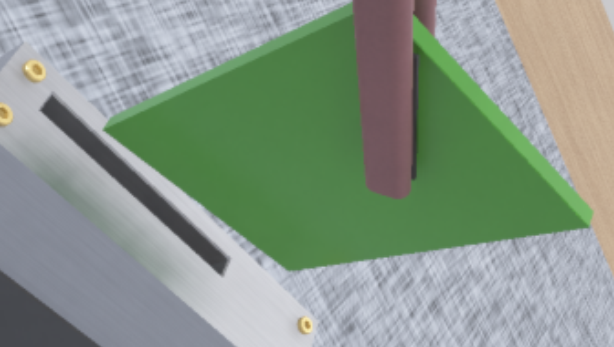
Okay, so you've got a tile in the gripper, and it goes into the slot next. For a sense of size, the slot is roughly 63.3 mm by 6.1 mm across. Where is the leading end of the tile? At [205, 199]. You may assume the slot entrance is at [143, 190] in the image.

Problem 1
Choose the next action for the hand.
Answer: Tilt the tile's rear end 3.2° up in the image and 16.0° farther from the camera, pivoting on its tip. Turn it 3.8° clockwise, as seen from its rear end. Move the tile 8 mm up in the image and 4 mm closer to the camera. Then guide it straight in.
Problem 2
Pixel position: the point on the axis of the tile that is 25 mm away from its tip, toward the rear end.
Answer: [261, 184]
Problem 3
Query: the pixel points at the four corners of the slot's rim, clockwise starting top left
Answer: [53, 93], [229, 258], [222, 275], [41, 110]
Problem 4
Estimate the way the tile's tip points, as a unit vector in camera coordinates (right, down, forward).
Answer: [-0.69, 0.12, 0.71]
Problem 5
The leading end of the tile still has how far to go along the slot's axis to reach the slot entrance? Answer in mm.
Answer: 14 mm
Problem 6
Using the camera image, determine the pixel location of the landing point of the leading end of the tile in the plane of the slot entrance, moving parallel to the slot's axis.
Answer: [168, 214]
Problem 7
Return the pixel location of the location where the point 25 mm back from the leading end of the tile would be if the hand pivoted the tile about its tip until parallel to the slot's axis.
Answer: [278, 169]
